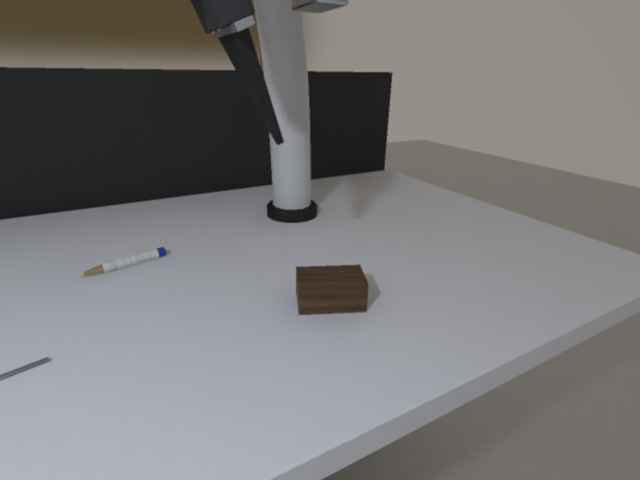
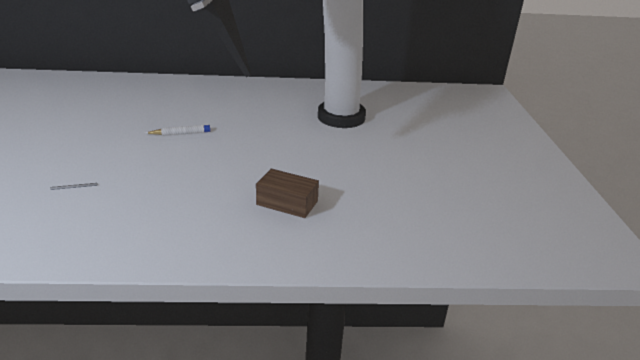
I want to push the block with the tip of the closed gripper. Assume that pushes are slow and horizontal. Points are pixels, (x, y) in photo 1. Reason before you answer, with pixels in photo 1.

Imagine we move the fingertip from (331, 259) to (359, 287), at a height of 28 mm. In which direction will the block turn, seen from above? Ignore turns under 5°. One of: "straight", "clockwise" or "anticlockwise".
Center of mass: (330, 288)
Looking along the push, its line passes 23 mm left of the center of mass.
Pushing on the left turns it clockwise.
Answer: clockwise
